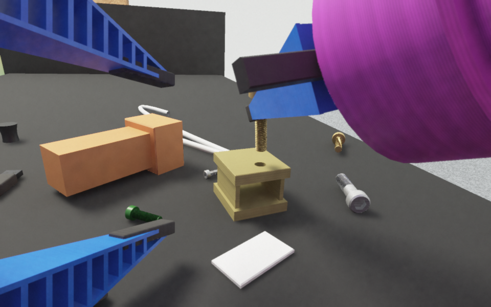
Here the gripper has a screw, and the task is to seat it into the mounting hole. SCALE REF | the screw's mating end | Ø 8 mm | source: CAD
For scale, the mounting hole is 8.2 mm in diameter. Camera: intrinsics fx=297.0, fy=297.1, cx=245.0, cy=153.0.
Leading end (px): [261, 149]
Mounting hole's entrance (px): [260, 164]
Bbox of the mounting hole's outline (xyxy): [254, 162, 266, 166]
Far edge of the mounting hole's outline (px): [260, 162]
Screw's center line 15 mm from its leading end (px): [261, 129]
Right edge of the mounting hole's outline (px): [266, 164]
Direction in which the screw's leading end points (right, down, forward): [0.03, 0.89, 0.46]
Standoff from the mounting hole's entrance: 11 mm
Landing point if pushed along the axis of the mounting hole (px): [260, 164]
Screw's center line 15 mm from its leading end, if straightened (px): [262, 128]

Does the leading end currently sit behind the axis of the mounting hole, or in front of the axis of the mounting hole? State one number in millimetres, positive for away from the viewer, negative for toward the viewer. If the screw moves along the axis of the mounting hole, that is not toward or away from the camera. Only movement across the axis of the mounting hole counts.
-1

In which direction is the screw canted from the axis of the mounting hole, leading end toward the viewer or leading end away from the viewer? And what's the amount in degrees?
Away, 7 deg
